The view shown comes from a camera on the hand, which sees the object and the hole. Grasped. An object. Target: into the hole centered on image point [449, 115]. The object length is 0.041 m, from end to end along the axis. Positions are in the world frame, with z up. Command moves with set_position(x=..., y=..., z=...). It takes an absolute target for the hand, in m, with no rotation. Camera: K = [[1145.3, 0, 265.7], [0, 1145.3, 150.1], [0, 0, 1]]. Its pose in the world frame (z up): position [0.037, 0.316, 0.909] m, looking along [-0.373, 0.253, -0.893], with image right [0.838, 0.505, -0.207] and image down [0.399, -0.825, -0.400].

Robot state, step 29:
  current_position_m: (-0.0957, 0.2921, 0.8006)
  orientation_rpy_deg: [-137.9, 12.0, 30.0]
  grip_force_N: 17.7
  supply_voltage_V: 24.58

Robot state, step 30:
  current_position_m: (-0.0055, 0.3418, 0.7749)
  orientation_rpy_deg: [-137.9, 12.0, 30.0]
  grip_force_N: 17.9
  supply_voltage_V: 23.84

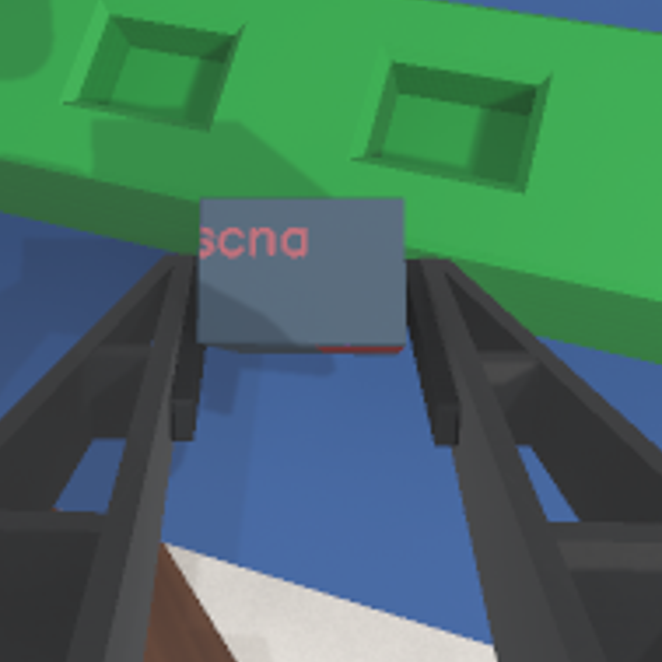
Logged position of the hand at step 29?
(-0.0957, 0.2921, 0.8006)
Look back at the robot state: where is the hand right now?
(-0.0055, 0.3418, 0.7749)
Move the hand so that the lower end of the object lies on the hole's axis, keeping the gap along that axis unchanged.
set_position(x=-0.0033, y=0.3760, z=0.7749)
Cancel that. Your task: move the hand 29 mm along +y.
set_position(x=-0.0055, y=0.3708, z=0.7749)
